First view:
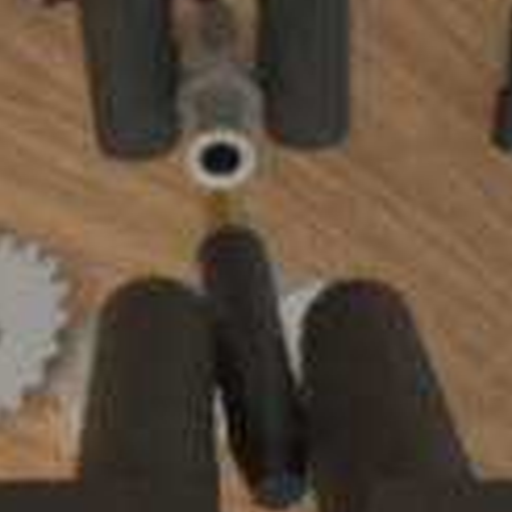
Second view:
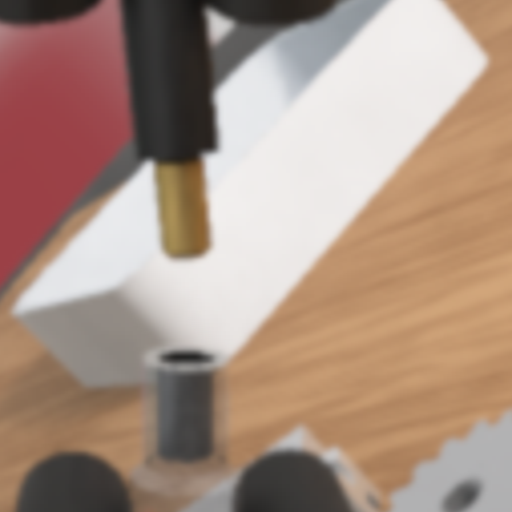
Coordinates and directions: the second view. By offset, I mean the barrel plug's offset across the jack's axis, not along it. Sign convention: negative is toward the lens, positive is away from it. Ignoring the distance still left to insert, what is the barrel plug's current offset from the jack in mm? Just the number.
-1
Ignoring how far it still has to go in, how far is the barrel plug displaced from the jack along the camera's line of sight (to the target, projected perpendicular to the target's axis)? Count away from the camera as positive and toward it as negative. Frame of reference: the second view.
-1 mm
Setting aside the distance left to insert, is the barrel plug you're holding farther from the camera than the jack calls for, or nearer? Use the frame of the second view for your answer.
Nearer
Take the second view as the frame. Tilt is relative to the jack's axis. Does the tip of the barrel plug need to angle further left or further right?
Further left
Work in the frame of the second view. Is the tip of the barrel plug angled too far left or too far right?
Too far right
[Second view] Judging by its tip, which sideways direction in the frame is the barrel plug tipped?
Right
